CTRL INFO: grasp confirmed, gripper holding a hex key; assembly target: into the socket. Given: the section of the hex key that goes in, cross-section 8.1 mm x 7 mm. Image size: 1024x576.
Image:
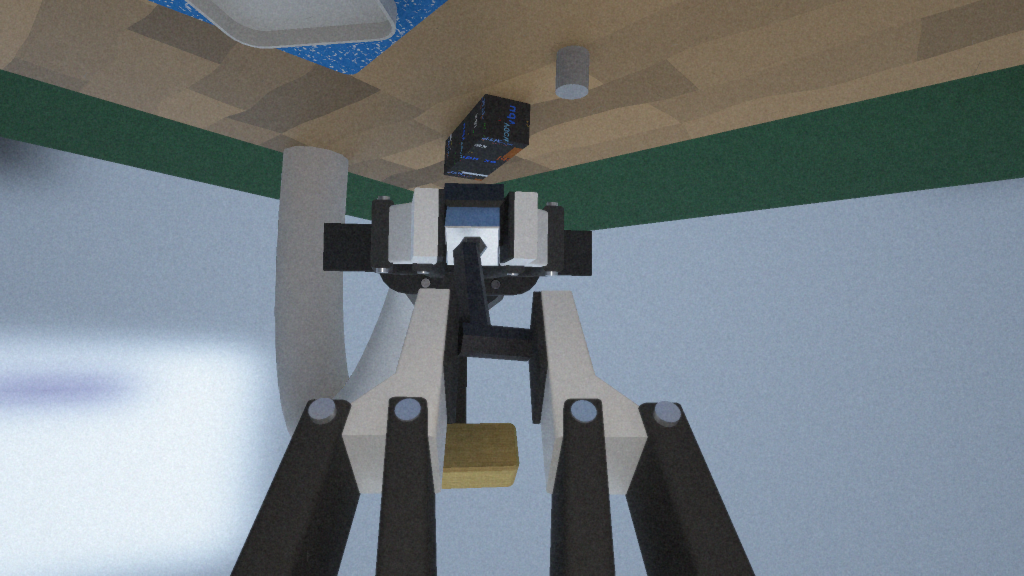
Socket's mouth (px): [472, 247]
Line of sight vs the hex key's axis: 35.1°
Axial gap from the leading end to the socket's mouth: 7.6 mm
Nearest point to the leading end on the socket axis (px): [471, 263]
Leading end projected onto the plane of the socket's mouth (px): [467, 235]
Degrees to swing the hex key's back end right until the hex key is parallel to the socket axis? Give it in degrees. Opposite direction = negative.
-6.1
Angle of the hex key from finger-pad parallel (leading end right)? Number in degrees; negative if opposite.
-6.3
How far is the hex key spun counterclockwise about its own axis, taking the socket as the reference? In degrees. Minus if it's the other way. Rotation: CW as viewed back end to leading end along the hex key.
-12.1
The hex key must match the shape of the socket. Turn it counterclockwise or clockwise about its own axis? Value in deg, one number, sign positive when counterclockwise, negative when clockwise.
12.1
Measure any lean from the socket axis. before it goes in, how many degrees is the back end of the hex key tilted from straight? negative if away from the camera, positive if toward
+3.4°
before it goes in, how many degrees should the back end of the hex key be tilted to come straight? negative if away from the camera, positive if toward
-3.4°
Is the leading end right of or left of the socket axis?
Left
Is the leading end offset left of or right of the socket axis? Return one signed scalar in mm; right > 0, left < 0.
-1.7
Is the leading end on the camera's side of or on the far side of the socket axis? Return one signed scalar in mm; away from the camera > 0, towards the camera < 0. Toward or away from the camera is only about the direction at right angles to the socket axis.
-4.3
